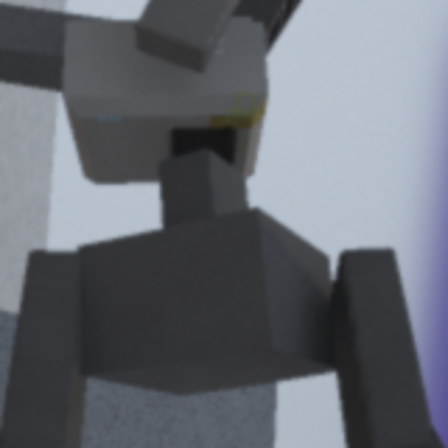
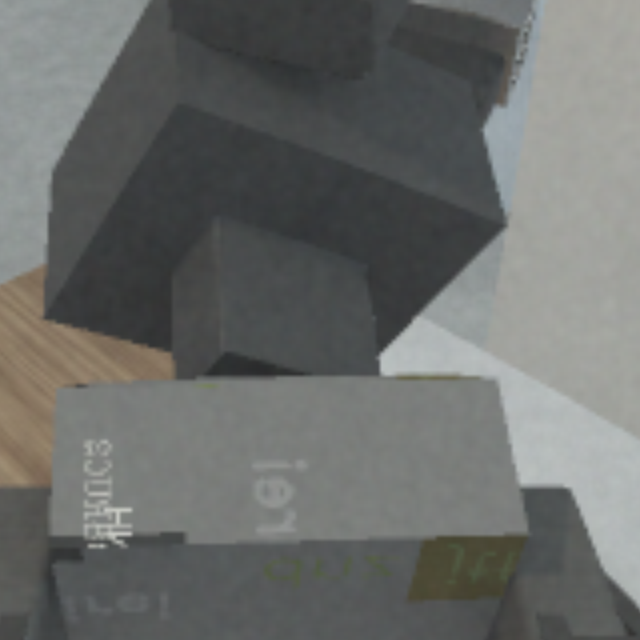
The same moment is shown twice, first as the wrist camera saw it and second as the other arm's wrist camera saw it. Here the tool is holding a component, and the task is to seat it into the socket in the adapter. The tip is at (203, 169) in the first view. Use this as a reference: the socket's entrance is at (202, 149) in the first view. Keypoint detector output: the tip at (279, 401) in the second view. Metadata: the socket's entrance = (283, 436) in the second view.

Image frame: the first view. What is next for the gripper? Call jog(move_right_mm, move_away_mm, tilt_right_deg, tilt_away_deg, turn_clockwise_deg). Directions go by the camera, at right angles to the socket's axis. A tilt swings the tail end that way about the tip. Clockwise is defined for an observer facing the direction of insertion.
jog(0.0, -0.1, -3, 0, 27)
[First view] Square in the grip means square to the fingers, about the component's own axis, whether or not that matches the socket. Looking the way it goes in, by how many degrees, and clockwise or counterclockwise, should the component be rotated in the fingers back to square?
It should be rotated 27° clockwise back to square.
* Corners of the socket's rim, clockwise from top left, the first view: (170, 129), (236, 127), (231, 168), (171, 169)
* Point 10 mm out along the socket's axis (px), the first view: (204, 202)
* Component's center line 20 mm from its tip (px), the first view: (212, 279)
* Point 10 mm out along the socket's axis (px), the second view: (275, 347)
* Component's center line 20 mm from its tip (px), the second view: (265, 235)
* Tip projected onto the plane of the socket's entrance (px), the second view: (282, 435)
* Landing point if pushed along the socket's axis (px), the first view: (202, 149)
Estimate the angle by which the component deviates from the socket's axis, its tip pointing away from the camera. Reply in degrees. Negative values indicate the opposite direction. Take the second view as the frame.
3
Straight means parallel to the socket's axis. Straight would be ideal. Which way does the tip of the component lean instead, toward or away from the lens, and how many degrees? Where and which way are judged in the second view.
Away from the lens, 3°
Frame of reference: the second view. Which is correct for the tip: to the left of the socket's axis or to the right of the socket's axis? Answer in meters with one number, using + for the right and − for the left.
-0.0001
